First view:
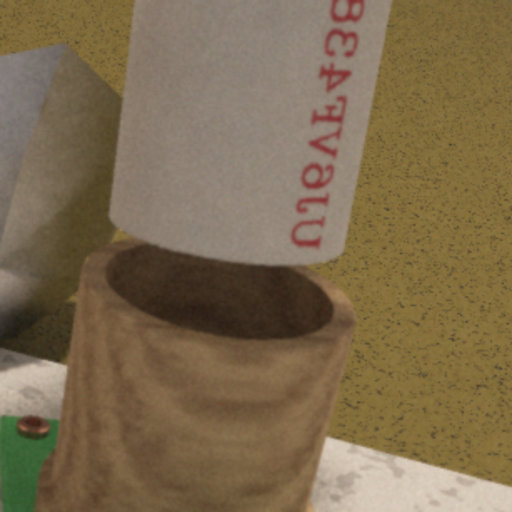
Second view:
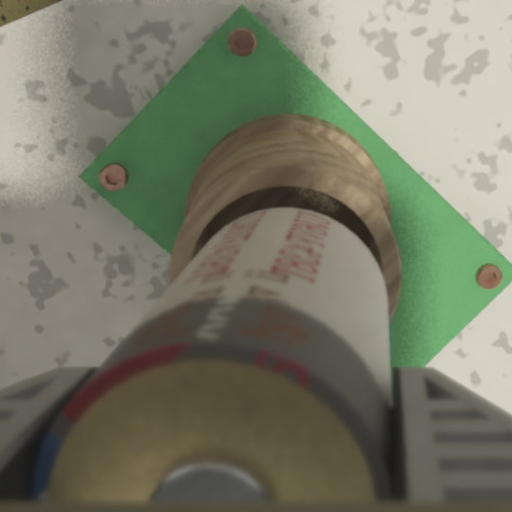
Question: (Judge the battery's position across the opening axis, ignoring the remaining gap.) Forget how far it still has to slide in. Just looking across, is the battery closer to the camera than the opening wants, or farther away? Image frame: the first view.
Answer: closer
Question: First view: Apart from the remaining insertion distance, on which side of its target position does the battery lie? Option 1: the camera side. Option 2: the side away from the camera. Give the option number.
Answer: 1
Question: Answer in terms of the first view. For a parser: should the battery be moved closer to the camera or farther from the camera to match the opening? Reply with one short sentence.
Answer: It should be moved farther from the camera.
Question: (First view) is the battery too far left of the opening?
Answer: yes
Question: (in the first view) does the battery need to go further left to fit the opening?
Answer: no
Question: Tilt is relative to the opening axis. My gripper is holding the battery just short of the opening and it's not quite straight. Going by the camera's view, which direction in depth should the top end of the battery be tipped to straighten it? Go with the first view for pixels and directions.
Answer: Toward the camera
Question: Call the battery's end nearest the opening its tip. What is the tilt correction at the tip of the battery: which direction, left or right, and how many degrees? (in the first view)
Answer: Left, 2°
